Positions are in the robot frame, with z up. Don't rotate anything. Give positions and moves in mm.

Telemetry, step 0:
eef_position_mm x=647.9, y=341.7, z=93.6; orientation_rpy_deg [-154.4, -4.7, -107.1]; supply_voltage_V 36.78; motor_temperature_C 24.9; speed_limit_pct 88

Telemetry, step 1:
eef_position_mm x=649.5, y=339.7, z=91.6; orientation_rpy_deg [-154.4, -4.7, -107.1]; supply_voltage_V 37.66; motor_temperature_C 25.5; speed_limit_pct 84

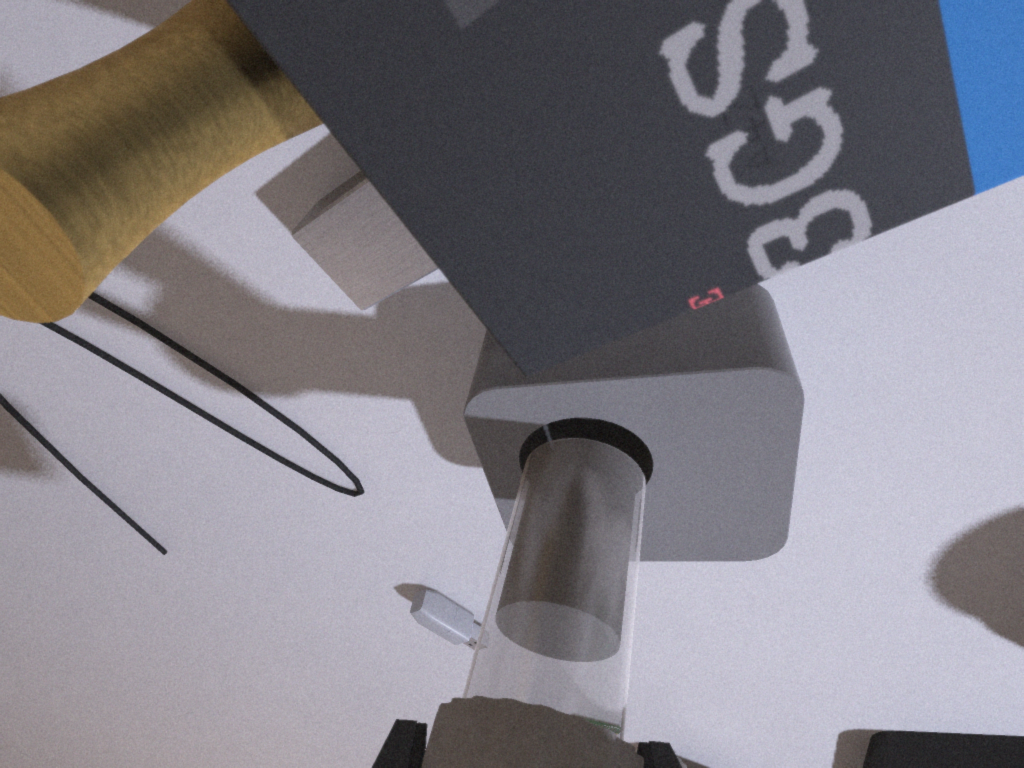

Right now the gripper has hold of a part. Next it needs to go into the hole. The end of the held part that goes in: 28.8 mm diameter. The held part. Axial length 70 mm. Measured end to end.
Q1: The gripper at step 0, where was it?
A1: x=647.9, y=341.7, z=93.6
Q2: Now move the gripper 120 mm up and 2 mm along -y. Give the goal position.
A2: x=649.5, y=337.7, z=211.6
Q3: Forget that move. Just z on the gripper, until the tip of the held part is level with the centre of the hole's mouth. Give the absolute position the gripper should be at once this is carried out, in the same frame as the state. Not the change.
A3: x=649.5, y=339.7, z=90.2
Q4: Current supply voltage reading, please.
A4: 37.66 V
